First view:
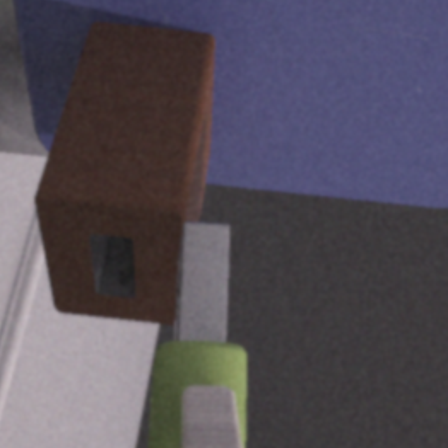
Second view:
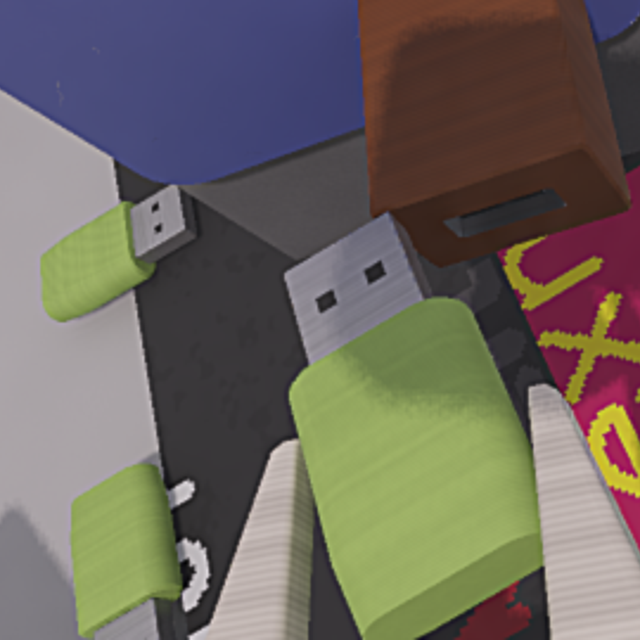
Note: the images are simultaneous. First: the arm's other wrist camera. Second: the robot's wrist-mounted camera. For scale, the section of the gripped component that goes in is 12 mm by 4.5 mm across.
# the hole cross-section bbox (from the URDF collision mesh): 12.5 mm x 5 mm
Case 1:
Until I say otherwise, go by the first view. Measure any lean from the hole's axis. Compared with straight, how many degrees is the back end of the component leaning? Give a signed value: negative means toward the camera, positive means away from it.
+17°

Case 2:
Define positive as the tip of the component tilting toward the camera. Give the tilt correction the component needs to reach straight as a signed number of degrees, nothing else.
-17

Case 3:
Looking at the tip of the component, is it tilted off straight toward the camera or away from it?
Toward

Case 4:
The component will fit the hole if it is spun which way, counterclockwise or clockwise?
counterclockwise

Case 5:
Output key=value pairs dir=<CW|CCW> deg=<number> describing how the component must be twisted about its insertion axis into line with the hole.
dir=CCW deg=4

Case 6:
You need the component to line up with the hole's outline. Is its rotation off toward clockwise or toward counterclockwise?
It's off toward clockwise.

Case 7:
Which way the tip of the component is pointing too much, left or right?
It points too much to the left.

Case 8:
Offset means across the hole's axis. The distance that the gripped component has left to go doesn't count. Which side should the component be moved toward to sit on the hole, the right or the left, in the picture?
left

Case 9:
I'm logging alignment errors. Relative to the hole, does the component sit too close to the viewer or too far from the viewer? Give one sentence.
It sits too close to the viewer.

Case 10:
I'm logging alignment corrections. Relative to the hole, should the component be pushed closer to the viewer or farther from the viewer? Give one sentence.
It should be pushed farther from the viewer.
